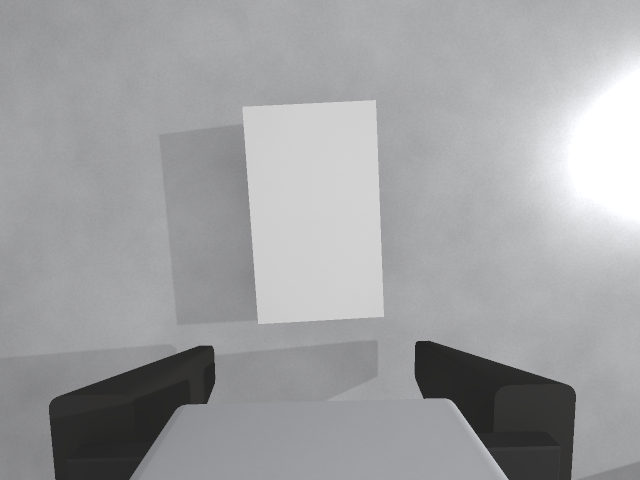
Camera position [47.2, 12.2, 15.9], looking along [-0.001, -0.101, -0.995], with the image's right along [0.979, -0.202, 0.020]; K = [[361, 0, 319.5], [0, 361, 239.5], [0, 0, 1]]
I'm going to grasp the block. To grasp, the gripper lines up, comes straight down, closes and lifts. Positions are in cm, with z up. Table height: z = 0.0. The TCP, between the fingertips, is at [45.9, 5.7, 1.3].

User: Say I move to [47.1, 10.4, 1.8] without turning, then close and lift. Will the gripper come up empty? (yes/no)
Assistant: no

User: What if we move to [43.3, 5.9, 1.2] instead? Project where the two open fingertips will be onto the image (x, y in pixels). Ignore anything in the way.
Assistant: [153, 371] and [353, 367]

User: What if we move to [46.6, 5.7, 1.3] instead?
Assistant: [230, 361] and [430, 356]

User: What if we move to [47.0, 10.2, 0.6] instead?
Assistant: [218, 252] and [415, 249]

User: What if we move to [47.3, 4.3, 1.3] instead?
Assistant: [254, 390] and [452, 385]

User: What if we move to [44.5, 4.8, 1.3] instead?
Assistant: [186, 392] and [385, 387]
